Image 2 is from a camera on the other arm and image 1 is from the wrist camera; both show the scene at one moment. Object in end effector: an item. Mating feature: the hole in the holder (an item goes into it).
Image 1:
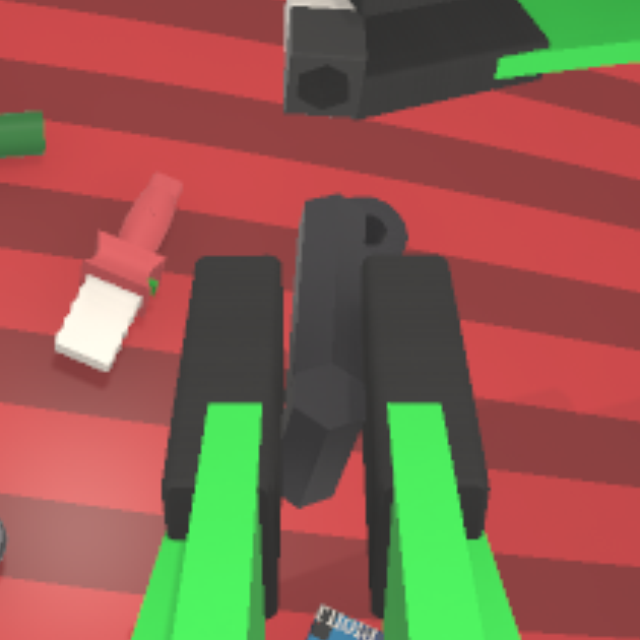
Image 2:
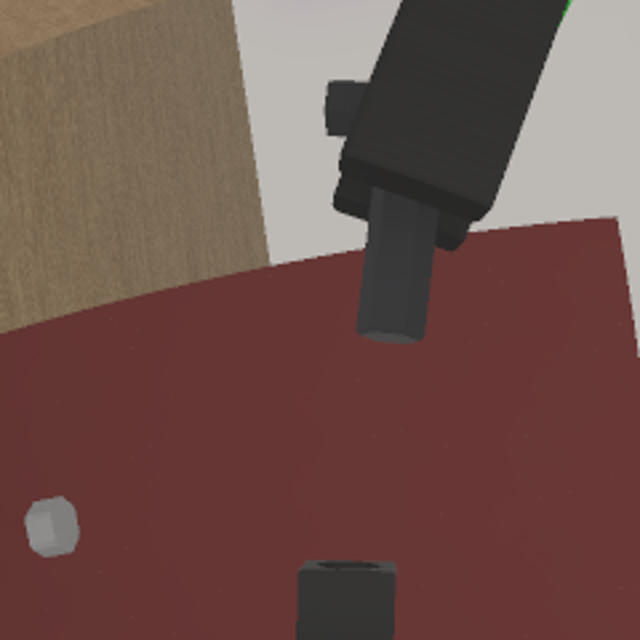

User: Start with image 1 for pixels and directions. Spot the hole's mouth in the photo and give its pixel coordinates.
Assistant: (324, 87)

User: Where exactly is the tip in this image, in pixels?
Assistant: (332, 215)

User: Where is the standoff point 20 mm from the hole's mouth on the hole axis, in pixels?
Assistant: (327, 189)

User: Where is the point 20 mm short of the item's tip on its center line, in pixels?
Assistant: (325, 339)

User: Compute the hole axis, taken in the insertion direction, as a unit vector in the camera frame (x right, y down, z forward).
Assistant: [0.01, -0.84, 0.55]

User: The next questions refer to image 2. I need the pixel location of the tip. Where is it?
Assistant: (389, 338)

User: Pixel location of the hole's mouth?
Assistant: (348, 565)

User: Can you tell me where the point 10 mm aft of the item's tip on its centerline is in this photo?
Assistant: (398, 261)

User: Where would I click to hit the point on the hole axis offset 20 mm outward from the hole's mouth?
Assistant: (352, 405)

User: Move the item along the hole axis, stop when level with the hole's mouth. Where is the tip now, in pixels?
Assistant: (383, 566)

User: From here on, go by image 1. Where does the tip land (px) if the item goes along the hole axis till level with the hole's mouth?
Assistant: (326, 64)

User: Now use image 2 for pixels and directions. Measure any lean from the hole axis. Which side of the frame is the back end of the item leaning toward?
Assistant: Right

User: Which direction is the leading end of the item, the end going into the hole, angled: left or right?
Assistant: left

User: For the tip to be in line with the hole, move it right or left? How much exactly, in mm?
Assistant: 4 mm left

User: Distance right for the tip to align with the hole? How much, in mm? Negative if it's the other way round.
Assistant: -4

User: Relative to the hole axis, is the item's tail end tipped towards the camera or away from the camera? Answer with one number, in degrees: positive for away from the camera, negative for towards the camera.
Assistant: 3.8

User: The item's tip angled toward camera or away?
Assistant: toward

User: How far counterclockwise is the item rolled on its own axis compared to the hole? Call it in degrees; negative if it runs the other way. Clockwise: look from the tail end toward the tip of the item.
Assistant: -5.7

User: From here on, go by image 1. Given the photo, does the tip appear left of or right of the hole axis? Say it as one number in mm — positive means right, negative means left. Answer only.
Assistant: 0
